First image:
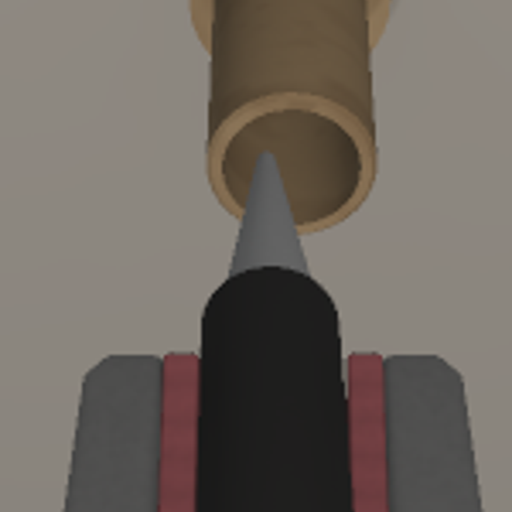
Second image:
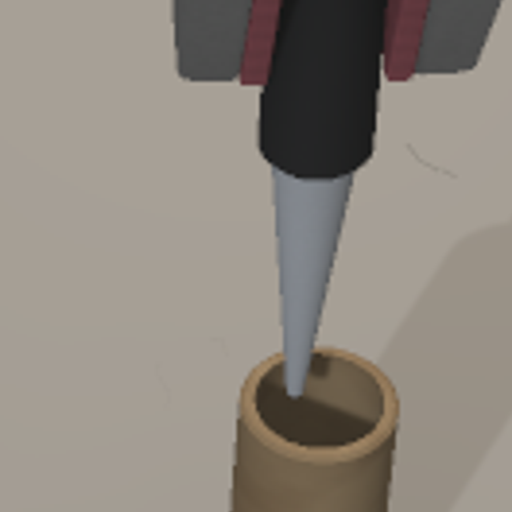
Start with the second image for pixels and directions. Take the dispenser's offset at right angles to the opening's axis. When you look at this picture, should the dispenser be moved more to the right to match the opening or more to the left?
right

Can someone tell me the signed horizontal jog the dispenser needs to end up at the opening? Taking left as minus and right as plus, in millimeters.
+2 mm

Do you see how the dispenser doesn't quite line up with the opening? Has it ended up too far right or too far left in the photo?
It's ended up too far left.

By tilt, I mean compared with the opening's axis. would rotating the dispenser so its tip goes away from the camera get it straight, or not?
yes
